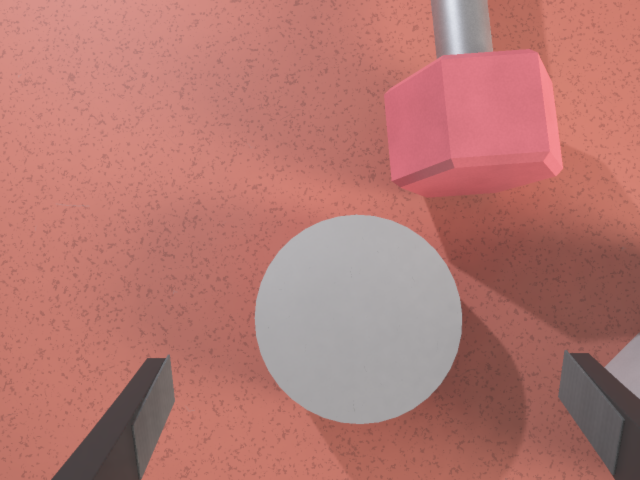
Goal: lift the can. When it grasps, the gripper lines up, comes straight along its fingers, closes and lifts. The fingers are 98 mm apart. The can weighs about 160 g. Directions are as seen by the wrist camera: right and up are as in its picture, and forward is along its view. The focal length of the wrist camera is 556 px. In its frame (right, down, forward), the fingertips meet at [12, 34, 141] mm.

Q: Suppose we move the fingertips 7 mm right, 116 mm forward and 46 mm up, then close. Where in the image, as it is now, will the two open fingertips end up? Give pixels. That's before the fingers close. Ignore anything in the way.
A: [254, 216] and [467, 213]

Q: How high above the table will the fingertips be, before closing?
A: 12 mm

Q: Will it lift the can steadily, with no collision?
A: No
